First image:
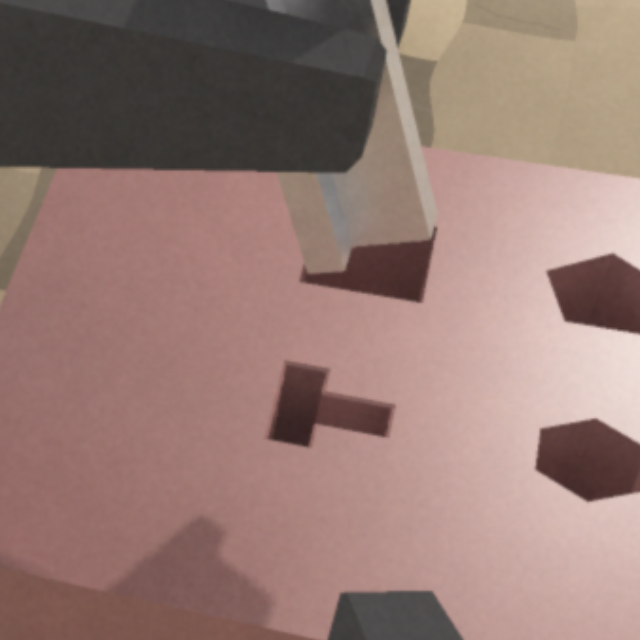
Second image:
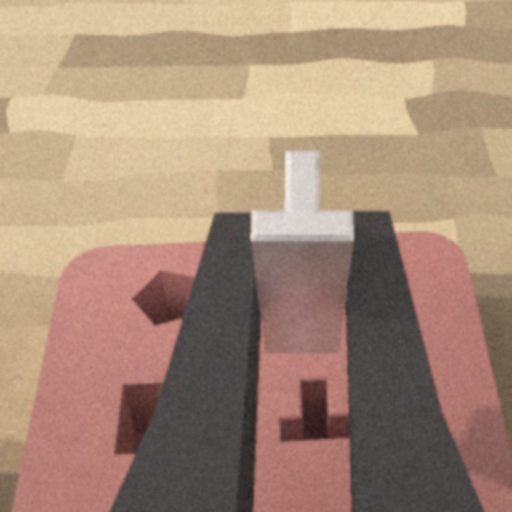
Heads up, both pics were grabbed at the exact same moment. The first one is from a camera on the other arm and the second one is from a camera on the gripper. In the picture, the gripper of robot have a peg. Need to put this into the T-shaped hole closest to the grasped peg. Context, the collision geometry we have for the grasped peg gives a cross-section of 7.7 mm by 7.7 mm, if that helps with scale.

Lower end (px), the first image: (376, 235)
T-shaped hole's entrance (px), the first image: (333, 409)
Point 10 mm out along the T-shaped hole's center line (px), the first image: (354, 311)
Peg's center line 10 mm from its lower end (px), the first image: (344, 116)
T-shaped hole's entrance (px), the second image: (315, 408)
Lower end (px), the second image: (302, 319)
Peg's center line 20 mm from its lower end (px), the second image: (302, 247)
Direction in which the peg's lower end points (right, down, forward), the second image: [-0.01, 0.45, 0.89]
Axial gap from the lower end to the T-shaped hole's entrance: 16.1 mm
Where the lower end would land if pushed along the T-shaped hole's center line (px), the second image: (305, 406)
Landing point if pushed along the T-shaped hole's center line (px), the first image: (339, 400)
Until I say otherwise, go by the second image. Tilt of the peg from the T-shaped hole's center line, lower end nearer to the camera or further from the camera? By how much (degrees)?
21° further
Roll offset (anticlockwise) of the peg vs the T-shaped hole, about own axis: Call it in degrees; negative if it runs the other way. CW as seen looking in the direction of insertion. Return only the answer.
-3
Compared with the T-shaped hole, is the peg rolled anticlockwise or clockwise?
Clockwise
